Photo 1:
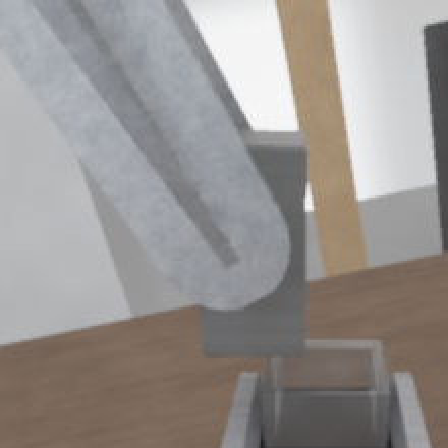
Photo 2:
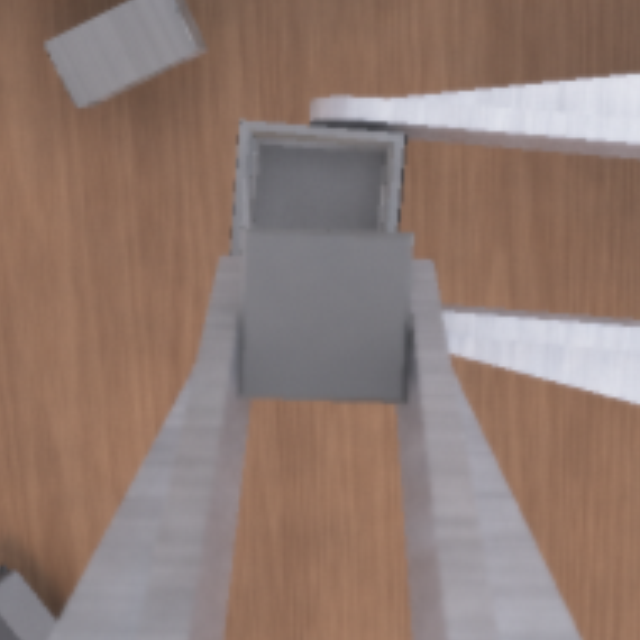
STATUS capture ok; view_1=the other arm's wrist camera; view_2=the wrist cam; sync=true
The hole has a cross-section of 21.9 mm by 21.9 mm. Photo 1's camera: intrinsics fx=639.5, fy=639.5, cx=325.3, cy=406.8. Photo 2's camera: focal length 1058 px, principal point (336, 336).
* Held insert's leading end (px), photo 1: (256, 337)
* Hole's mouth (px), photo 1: (325, 364)
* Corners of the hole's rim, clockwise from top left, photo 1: (280, 344), (371, 344), (377, 388), (274, 388)
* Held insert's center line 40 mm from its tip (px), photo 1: (250, 139)
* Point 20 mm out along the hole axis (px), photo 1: (325, 280)
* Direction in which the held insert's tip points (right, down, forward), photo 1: [-0.02, 0.86, 0.51]
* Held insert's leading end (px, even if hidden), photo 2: (326, 304)
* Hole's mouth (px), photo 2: (315, 209)
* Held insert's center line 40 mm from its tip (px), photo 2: (324, 316)
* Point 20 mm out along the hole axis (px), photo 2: (314, 205)
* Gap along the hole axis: 0.81 cm
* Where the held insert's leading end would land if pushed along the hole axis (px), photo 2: (326, 301)
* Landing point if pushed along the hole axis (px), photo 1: (258, 370)
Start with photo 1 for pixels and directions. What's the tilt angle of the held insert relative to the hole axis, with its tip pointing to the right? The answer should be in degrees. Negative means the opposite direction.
-1
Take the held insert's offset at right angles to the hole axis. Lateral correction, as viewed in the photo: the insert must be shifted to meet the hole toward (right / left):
Right
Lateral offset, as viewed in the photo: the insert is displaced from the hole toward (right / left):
Left
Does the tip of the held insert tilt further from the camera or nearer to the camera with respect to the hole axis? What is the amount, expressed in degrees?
0 degrees
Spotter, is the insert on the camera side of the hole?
Yes
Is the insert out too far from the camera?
No
